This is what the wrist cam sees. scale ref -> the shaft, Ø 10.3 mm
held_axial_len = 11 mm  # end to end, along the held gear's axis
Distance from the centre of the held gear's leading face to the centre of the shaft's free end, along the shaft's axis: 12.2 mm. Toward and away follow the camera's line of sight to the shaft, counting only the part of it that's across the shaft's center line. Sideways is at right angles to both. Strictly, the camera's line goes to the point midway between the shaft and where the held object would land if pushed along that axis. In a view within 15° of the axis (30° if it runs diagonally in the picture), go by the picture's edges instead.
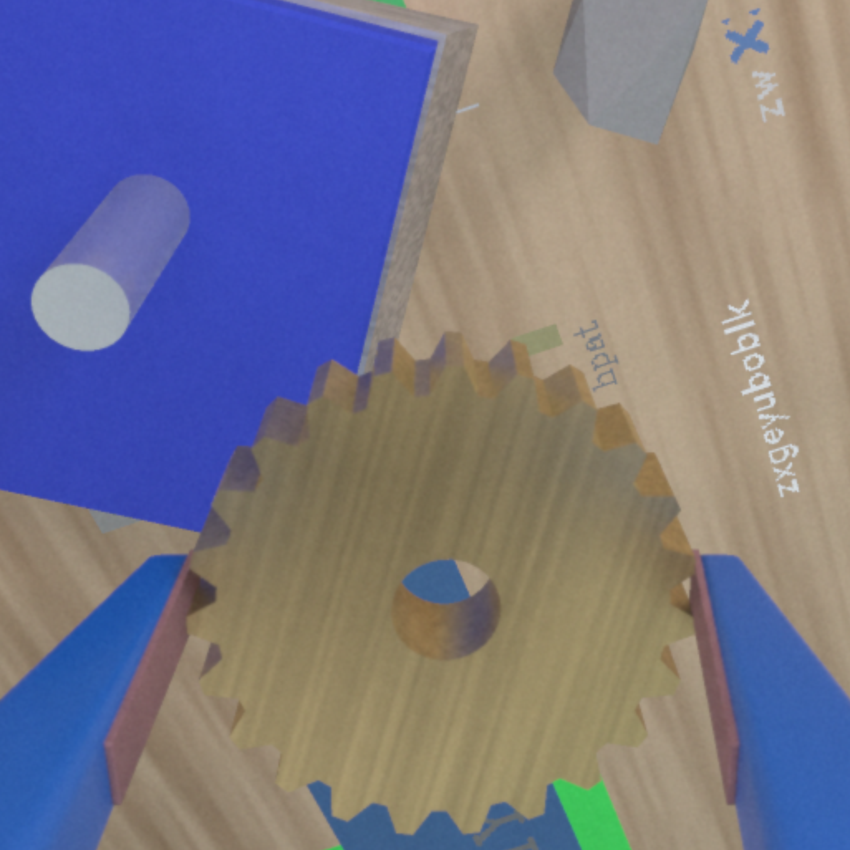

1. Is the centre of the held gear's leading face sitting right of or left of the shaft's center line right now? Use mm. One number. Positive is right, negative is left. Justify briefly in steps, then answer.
Leading end at (445, 557), shaft at (80, 307)
Gap along the axis ≈ 12.2 mm
Pushed straight on, it lands at (451, 488)
Its miss has a component of 410.2 px right
Scale that way ≈ 9.28 px/mm
Offset = 410.2 / 9.28 = 44.2 mm
Answer: 44.2

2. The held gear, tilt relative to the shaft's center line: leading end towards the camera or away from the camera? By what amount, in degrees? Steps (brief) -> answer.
Leading end at (445, 557)
10 mm back along its center line: (446, 604)
If it were straight, that would be at (438, 622)
The difference has a component of 18.3 px towards the camera
At about 8.45 px/mm, that's 18.3 / 8.45 = 2.2 mm
Its rear end leans asin(2.2 / 10) = 13° that way, so its leading end points away from the camera
Answer: 13 degrees away

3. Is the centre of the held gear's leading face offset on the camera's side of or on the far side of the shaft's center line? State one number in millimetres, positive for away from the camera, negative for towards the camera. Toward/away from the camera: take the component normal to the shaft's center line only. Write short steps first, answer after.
Leading end at (445, 557), shaft at (80, 307)
Gap along the axis ≈ 12.2 mm
Pushed straight on, it lands at (451, 488)
Its miss has a component of 56.6 px away from the camera
Scale that way ≈ 7.84 px/mm
Offset = 56.6 / 7.84 = 7.2 mm
Answer: 7.2

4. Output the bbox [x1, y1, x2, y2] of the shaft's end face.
[31, 264, 129, 350]

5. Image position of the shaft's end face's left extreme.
(32, 291)

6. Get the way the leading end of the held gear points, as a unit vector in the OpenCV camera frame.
[-0.08, -0.21, 0.98]
